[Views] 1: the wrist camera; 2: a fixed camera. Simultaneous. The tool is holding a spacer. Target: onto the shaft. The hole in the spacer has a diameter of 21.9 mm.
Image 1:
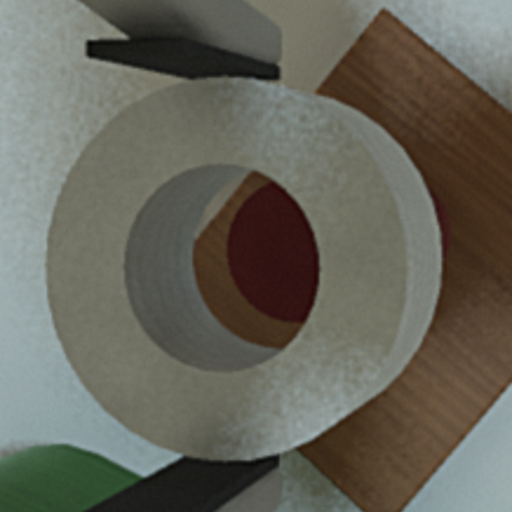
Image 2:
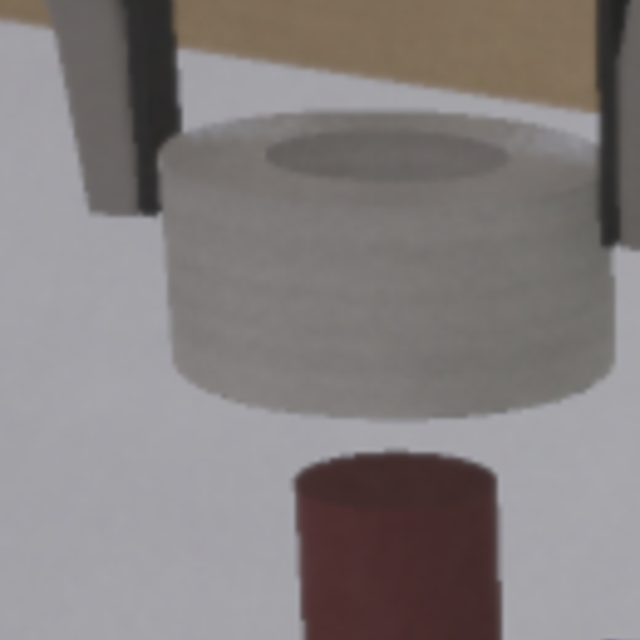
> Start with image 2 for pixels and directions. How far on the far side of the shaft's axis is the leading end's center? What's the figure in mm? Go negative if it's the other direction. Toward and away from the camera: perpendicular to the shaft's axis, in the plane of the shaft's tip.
1
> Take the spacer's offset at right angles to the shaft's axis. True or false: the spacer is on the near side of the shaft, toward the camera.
False
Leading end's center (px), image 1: (277, 257)
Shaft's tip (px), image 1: (295, 249)
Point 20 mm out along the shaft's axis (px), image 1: (242, 259)
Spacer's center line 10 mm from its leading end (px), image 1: (249, 262)
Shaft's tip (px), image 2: (396, 480)
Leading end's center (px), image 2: (397, 360)
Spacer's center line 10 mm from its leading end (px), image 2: (392, 255)
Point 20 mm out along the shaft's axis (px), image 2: (386, 273)
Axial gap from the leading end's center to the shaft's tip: 11 mm
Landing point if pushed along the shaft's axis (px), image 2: (402, 476)
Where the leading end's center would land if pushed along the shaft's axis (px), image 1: (305, 252)
